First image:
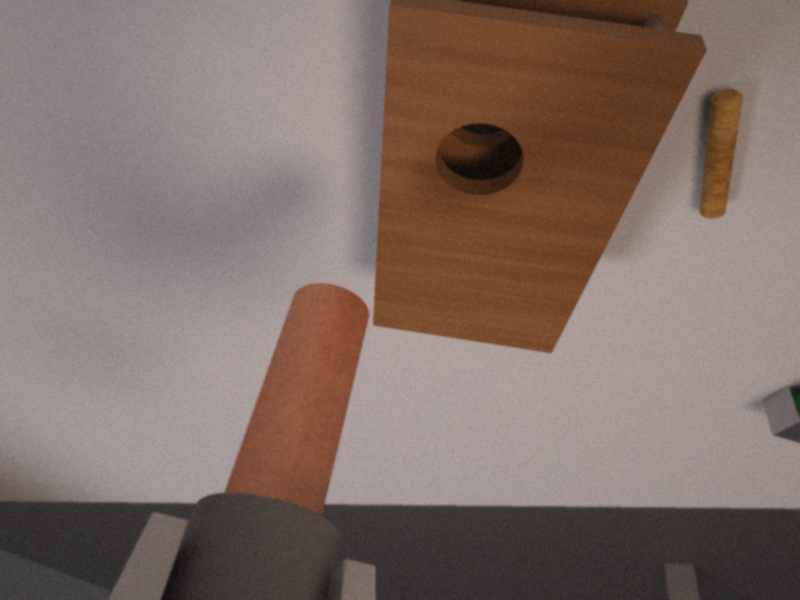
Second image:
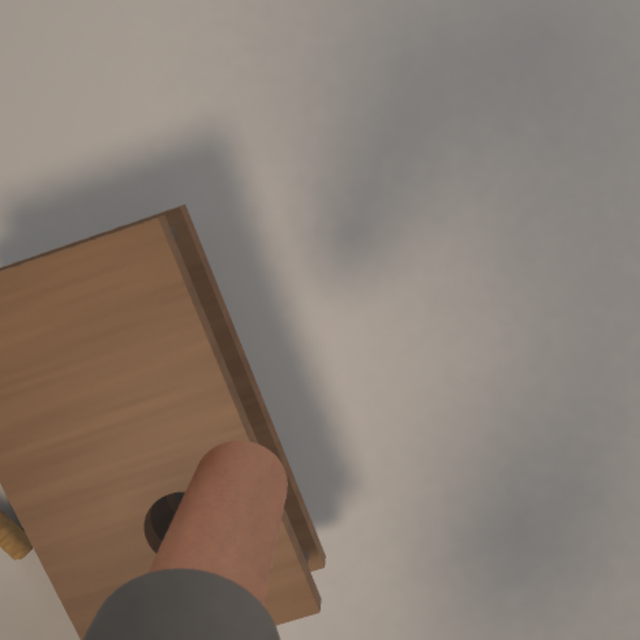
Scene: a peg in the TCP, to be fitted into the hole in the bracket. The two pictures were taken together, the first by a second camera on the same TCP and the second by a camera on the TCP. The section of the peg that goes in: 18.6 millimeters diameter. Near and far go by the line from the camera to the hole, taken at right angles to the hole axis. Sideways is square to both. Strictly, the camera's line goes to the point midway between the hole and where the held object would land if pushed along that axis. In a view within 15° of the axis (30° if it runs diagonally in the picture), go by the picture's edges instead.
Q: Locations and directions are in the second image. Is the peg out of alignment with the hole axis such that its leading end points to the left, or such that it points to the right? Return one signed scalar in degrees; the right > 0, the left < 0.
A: -1

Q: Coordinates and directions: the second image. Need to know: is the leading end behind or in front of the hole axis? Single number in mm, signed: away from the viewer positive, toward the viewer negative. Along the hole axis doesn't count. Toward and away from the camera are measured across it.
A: -36.3
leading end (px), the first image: (331, 308)
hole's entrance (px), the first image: (479, 161)
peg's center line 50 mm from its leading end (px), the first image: (268, 521)
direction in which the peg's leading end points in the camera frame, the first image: [0.15, -0.77, 0.62]
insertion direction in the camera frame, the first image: [0.14, -0.77, 0.62]
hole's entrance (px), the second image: (186, 529)
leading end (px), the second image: (241, 483)
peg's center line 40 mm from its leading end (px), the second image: (200, 607)
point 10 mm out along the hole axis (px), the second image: (176, 551)
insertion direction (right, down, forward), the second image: [-0.01, -0.27, 0.96]
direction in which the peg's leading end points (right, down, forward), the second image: [-0.02, -0.27, 0.96]
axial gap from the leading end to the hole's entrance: 34.4 mm
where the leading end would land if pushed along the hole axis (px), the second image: (264, 417)
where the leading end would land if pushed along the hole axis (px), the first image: (358, 211)
